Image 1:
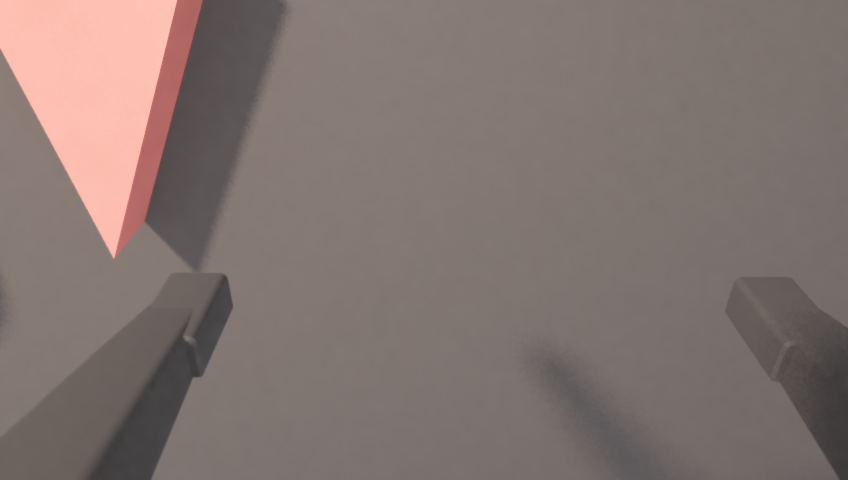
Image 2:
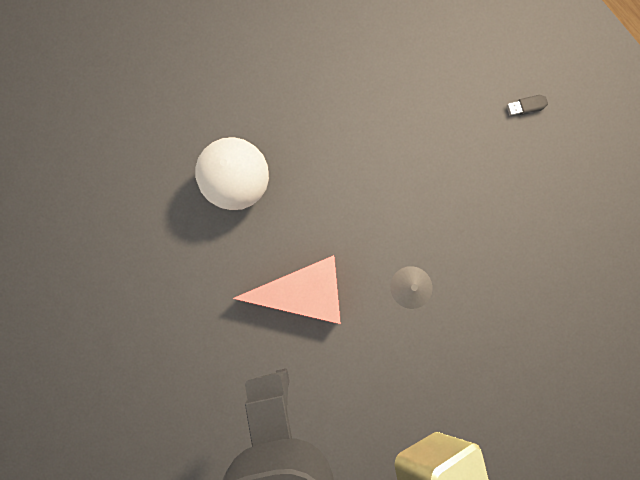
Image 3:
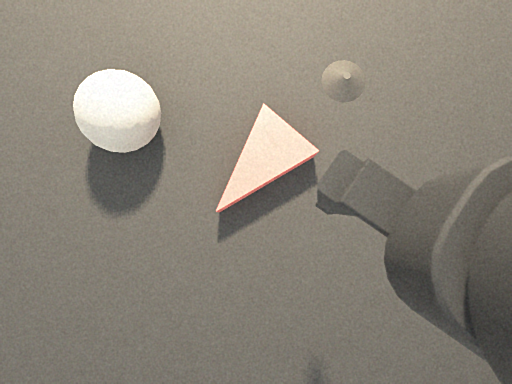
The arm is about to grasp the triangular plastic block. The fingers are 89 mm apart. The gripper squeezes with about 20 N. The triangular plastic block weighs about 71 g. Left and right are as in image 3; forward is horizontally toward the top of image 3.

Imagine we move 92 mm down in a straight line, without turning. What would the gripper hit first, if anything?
Nothing
